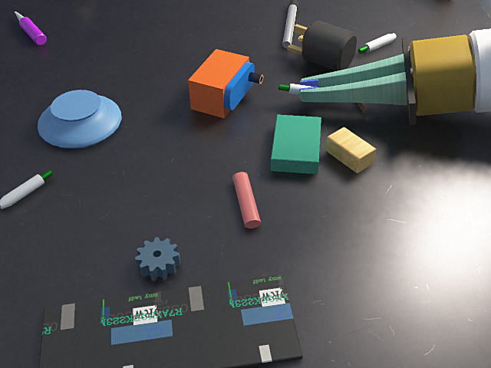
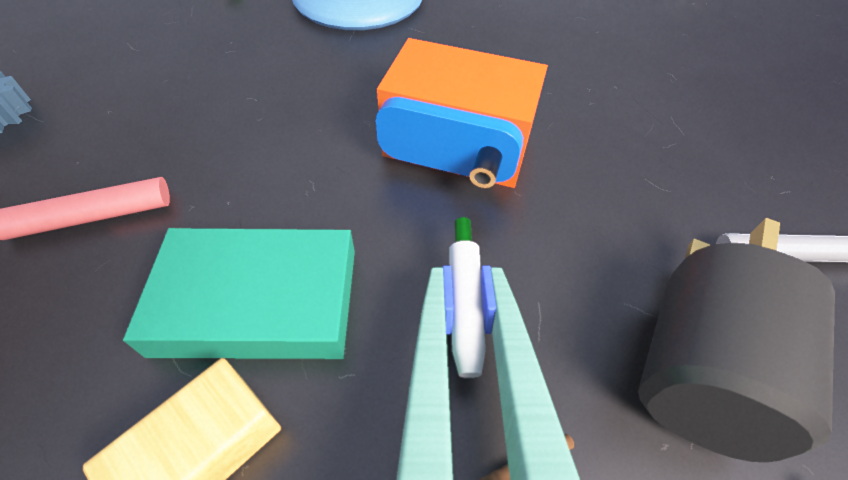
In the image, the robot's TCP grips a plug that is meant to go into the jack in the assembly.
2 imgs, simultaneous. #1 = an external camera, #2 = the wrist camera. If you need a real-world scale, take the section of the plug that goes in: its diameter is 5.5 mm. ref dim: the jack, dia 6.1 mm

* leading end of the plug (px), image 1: (278, 86)
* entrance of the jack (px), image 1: (261, 79)
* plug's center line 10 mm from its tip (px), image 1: (288, 88)
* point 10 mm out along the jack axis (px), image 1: (270, 81)
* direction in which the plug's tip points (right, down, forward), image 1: [-0.99, -0.15, 0.02]
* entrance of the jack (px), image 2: (482, 178)
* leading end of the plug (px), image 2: (462, 219)
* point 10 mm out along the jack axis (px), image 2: (475, 198)
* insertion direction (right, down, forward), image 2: [0.31, -0.77, 0.56]
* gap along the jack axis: 18.8 mm
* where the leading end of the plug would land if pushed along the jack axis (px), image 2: (476, 181)
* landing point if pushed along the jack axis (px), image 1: (260, 82)

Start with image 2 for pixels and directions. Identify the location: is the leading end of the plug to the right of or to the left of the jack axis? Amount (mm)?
1.9 mm left

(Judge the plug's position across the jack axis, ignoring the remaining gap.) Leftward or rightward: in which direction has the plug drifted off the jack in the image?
Leftward

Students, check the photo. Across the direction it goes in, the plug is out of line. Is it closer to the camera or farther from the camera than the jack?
Farther

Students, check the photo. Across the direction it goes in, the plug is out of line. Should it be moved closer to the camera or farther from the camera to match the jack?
Closer

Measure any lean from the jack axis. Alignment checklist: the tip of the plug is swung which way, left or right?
left

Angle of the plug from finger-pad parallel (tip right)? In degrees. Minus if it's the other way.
0

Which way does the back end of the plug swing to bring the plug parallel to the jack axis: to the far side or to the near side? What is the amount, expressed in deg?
4° to the near side

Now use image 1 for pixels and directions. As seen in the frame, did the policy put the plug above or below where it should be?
Below
